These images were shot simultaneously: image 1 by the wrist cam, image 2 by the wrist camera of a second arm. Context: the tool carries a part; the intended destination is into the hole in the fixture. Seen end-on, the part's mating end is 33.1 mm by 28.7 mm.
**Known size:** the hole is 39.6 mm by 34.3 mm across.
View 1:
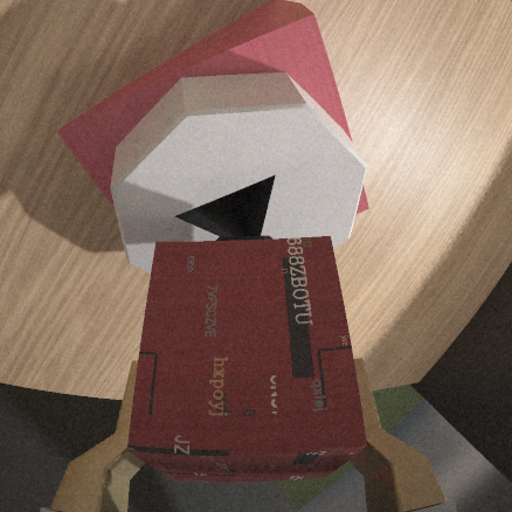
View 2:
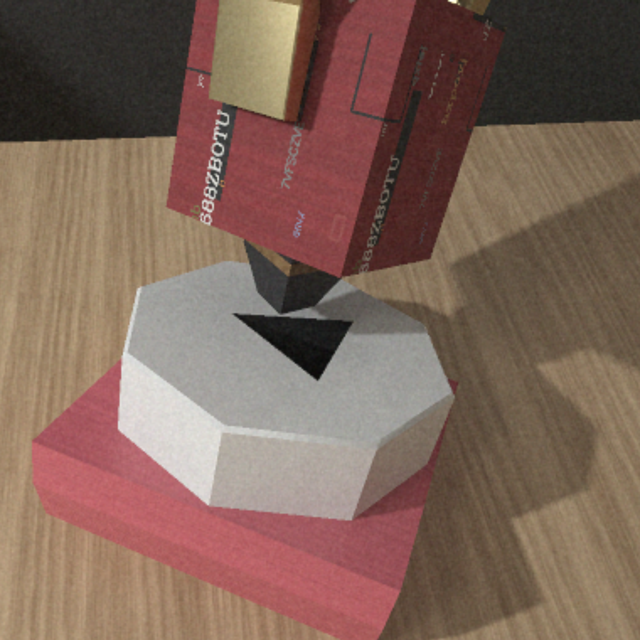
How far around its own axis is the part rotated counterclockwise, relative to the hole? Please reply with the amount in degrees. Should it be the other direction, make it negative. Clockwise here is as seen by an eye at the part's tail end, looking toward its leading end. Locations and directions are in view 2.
-19.0
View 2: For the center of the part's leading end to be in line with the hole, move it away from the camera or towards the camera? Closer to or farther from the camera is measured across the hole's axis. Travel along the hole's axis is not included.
Towards
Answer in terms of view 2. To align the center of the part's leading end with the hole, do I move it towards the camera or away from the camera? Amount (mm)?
2 mm towards
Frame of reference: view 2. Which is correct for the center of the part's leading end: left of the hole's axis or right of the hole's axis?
Left
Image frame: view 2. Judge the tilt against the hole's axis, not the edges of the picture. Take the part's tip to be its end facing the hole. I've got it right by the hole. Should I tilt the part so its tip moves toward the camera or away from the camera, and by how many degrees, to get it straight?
Tip away from the camera, 10.0°
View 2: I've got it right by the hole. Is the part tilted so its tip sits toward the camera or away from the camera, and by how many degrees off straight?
Tip toward the camera, 10.0°
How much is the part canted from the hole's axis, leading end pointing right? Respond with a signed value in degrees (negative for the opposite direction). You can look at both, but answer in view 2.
-1.1
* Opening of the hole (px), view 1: x=235, y=216
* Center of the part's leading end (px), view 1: x=244, y=245
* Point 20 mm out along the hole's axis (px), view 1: x=245, y=256
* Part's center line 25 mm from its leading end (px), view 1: x=245, y=303
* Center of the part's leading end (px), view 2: x=284, y=304
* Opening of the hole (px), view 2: x=301, y=336
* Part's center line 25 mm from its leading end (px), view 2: x=304, y=220
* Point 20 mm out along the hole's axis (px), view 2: x=315, y=276
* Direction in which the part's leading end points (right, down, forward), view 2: [-0.20, 0.87, 0.46]
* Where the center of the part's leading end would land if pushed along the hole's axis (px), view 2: x=279, y=327
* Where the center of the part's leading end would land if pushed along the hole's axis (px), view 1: x=240, y=229
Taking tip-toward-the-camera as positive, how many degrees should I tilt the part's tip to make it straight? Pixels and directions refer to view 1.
-3.2 degrees
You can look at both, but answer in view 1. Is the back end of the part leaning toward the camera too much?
No
